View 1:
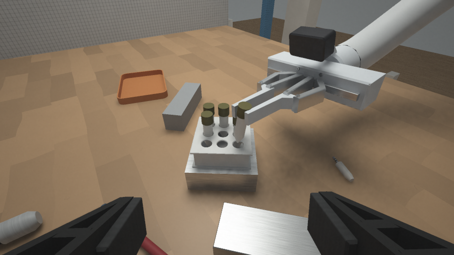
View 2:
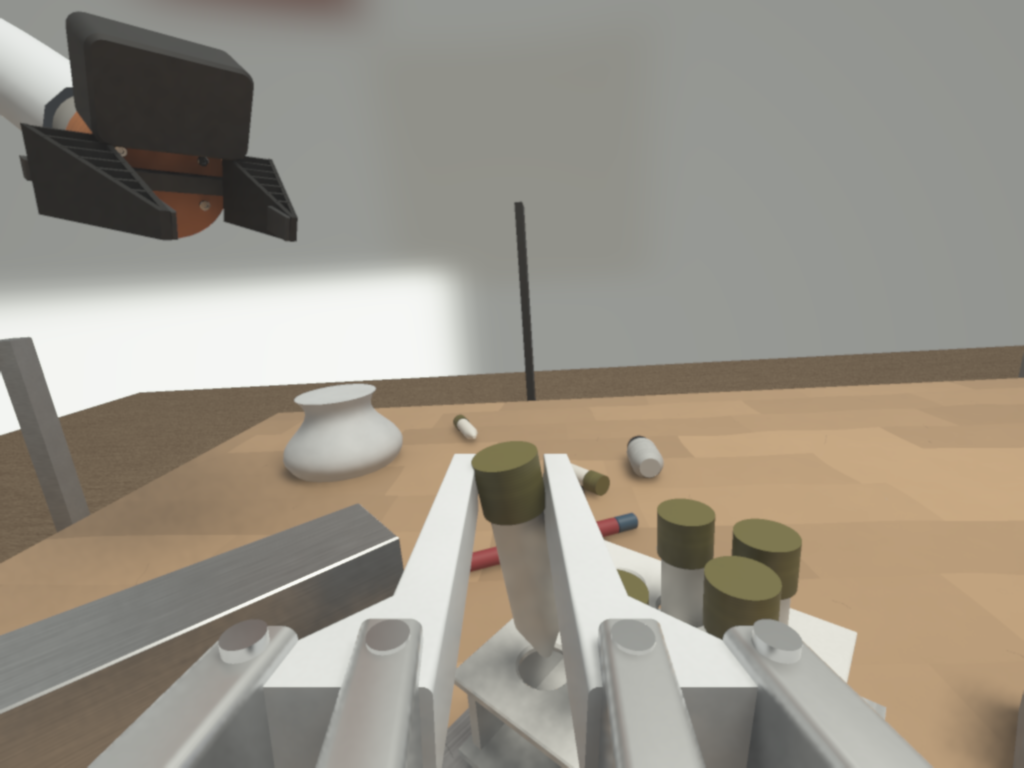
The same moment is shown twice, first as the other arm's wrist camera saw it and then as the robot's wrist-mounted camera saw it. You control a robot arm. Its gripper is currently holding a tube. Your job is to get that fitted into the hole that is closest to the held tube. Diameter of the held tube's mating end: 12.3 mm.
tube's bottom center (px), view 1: (237, 141)
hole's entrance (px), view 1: (238, 144)
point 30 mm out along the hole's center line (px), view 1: (238, 124)
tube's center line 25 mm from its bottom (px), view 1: (240, 126)
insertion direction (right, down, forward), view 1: [0.00, 0.79, 0.61]
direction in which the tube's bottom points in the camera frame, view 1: [-0.10, 0.74, 0.66]
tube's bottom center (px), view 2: (546, 652)
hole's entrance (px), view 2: (545, 664)
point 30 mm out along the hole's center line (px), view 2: (538, 561)
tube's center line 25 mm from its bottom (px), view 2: (528, 570)
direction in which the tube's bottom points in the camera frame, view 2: [0.19, 0.94, 0.29]
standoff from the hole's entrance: 3 mm
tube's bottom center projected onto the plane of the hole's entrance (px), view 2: (546, 663)
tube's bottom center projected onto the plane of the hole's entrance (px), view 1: (237, 143)
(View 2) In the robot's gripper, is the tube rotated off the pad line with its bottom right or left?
right
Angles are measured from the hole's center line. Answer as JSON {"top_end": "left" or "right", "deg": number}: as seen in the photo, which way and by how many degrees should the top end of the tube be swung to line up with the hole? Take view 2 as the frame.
{"top_end": "right", "deg": 7}
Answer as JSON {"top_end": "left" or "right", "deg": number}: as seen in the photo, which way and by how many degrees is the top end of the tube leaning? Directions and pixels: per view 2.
{"top_end": "left", "deg": 7}
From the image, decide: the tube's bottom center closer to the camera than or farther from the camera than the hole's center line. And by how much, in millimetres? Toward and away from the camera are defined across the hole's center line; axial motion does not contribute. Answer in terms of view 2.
0 mm
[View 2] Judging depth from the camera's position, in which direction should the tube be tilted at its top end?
Away from the camera's position
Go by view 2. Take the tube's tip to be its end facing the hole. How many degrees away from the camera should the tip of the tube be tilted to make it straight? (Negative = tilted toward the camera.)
-3°
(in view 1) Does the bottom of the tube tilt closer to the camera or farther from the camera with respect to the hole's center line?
farther
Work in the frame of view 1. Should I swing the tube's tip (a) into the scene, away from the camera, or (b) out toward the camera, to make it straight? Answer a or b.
b
